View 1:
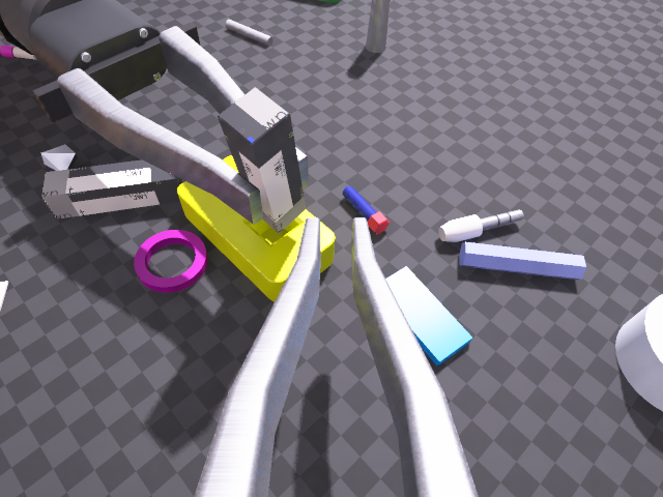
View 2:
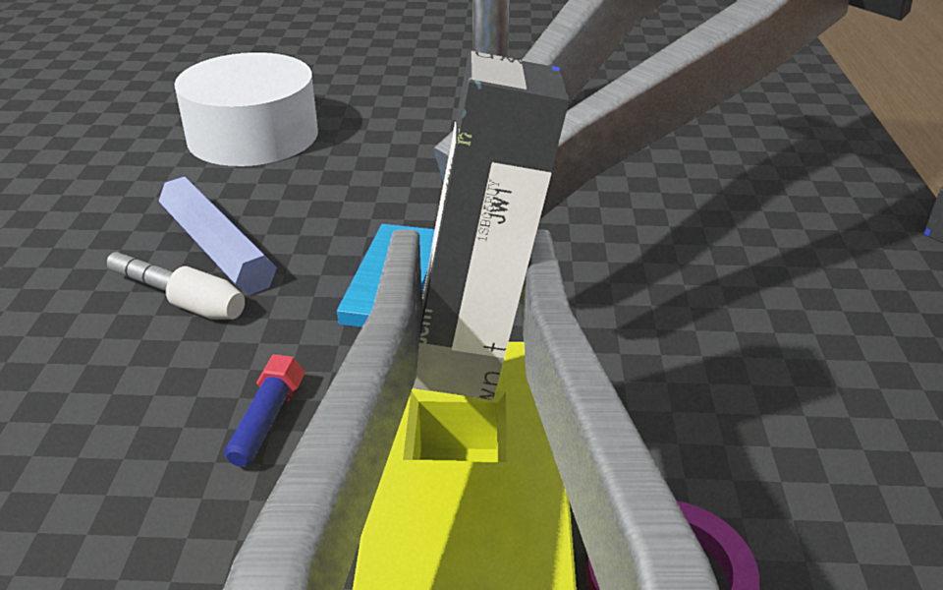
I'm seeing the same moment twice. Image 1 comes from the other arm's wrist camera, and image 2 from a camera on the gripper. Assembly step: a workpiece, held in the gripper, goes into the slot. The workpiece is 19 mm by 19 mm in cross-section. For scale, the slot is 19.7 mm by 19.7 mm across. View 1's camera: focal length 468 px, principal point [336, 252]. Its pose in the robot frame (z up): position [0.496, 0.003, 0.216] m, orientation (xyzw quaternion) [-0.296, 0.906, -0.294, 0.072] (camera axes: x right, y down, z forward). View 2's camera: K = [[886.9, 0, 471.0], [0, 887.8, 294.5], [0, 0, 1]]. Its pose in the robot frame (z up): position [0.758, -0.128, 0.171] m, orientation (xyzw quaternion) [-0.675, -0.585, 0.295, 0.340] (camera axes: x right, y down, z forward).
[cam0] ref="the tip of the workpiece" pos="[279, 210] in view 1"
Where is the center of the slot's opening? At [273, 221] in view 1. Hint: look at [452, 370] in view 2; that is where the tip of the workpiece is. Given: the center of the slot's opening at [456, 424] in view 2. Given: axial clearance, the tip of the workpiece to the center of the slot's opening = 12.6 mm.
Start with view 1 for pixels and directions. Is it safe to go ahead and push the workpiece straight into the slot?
Not yet. Tilt the workpiece's tail end 5° right and 11° to the far side, pivoting on its bottom. Move the workpiece 3.9 mm left and 3.4 mm to the far side. Then slide it straight in.
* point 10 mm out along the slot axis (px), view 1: [271, 209]
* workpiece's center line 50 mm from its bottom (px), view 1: [263, 150]
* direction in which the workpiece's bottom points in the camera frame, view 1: [0.02, 0.40, 0.91]
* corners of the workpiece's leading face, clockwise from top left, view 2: [416, 343], [488, 354], [490, 399], [412, 388]
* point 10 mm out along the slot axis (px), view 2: [456, 393]
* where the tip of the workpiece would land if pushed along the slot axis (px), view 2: [452, 409]
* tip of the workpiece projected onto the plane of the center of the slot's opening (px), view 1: [280, 225]
